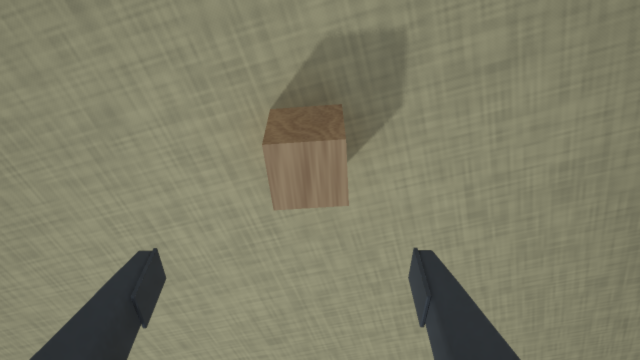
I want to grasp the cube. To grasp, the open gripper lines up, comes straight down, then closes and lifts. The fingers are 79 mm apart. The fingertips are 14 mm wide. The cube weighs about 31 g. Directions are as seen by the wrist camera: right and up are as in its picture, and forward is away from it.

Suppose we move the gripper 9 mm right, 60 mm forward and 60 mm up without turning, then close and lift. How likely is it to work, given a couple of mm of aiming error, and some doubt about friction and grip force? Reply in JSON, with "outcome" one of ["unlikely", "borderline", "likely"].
{"outcome": "unlikely"}
